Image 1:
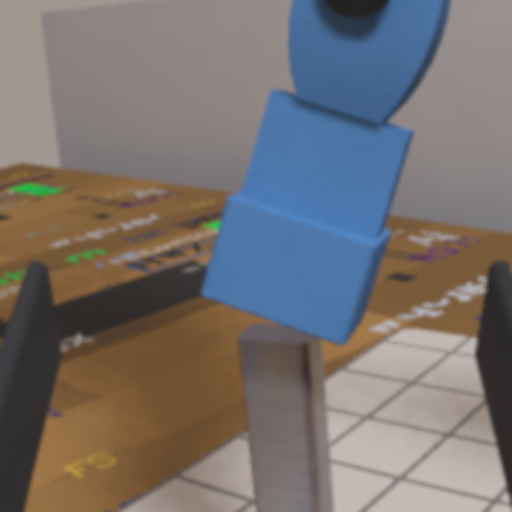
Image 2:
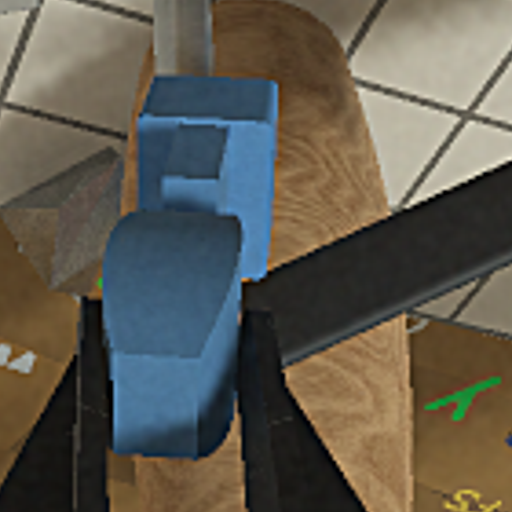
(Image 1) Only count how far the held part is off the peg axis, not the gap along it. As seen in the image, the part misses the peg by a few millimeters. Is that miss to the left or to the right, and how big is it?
To the right, 1.2 mm

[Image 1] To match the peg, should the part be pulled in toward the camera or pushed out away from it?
Pushed out

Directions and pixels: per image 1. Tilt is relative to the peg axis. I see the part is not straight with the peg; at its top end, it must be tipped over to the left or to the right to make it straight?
It must be tipped to the left.

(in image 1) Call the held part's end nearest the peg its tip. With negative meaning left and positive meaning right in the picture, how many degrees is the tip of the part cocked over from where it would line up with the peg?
-21.1°

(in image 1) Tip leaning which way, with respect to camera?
Toward the camera.

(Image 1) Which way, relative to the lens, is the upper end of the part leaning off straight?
Away from the lens

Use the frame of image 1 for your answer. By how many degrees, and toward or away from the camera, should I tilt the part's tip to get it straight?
1.8 degrees, away from the camera.
